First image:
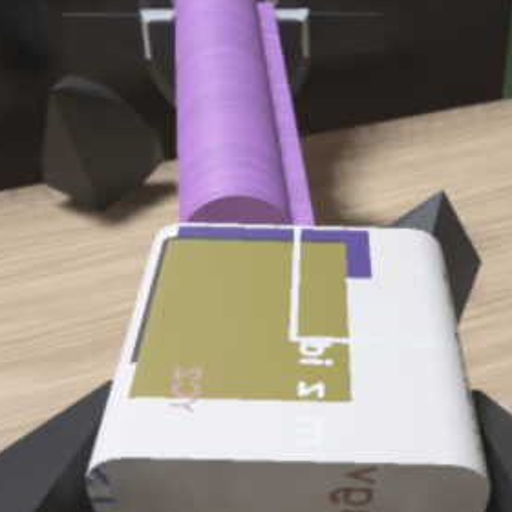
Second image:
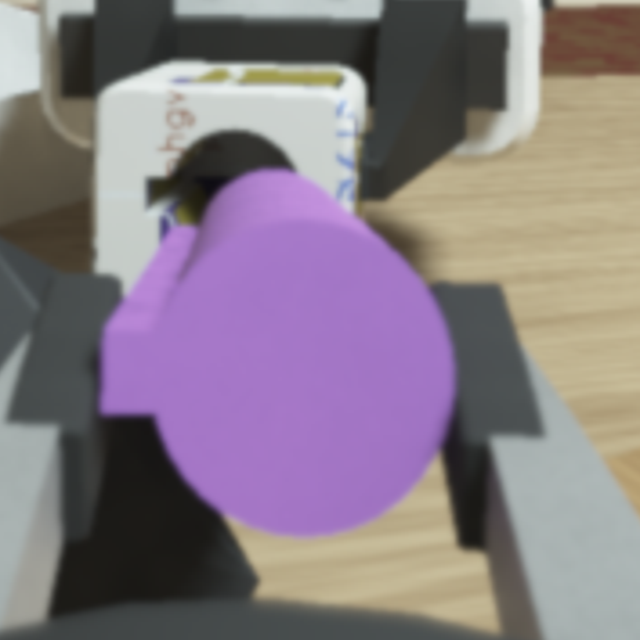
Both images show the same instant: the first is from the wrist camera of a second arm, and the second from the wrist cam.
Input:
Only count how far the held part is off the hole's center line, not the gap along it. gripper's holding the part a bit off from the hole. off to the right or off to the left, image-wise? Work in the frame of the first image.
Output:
to the left
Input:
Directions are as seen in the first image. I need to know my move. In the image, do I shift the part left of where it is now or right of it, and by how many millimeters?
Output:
Right of it, 10.5 mm
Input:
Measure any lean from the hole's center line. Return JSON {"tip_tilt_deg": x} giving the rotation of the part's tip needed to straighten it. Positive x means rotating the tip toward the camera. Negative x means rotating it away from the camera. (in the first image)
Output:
{"tip_tilt_deg": 6}
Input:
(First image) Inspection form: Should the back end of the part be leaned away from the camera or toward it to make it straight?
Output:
The back end should be leaned 6° away from the camera.
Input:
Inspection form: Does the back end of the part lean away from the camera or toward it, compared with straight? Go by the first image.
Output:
The back end leans 6° toward the camera.
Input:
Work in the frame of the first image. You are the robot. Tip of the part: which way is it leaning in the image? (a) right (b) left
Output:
a
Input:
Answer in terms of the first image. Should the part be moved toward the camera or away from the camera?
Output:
toward the camera
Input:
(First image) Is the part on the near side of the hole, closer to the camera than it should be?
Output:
No
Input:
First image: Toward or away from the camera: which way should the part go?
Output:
Toward the camera
